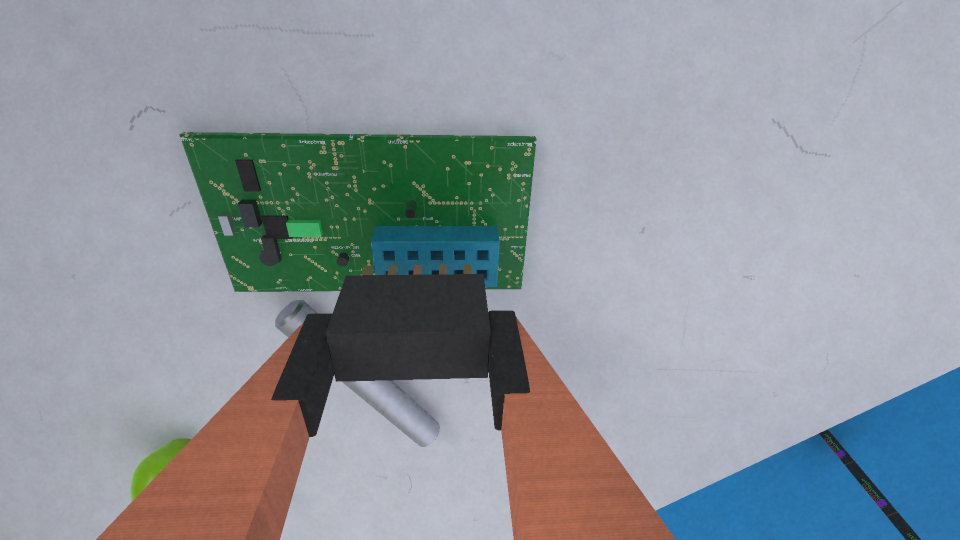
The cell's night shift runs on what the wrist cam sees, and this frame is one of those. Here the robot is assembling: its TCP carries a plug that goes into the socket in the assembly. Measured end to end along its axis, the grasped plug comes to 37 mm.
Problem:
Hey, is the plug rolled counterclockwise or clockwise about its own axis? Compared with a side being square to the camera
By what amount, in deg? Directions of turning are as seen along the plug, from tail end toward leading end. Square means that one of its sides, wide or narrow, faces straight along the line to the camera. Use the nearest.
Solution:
Counterclockwise, 7 deg
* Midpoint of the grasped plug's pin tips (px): (418, 278)
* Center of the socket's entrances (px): (436, 266)
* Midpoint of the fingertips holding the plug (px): (413, 329)
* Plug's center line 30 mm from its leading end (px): (412, 339)
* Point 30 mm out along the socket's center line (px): (433, 322)
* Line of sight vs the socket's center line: 33 deg
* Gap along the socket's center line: 8 mm
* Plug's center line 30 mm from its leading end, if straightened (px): (412, 340)
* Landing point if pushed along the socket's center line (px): (420, 265)
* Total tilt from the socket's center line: 0 deg
